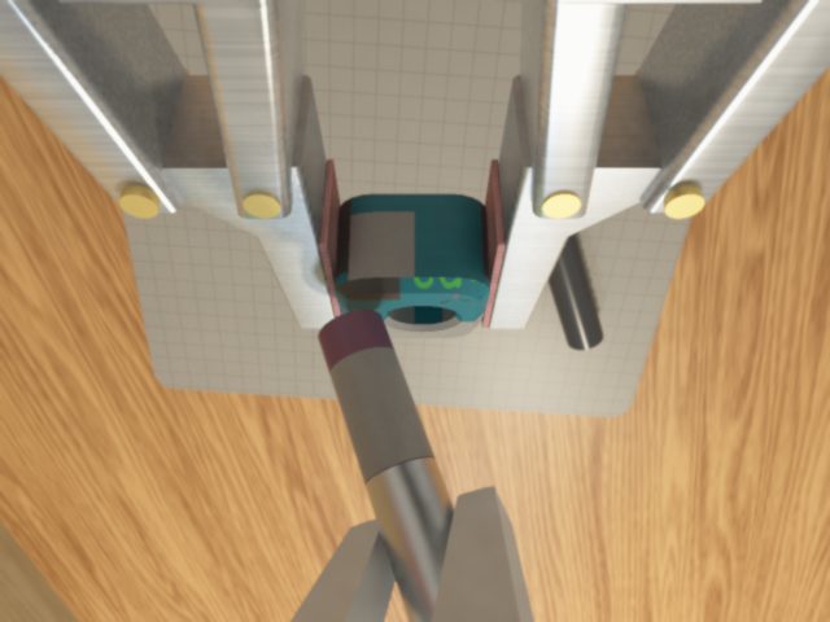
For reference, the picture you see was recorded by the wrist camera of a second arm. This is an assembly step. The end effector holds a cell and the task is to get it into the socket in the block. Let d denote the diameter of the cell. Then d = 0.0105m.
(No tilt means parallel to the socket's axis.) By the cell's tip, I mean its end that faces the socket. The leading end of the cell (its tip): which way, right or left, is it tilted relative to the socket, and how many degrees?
Left, 19.4°
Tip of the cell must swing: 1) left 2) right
2
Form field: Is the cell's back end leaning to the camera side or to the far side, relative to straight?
The back end leans 8.7° to the camera side.
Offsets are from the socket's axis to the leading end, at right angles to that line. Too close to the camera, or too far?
Too close.
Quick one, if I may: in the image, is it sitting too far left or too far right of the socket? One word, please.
left
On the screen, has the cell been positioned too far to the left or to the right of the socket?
It has been positioned too far to the left.
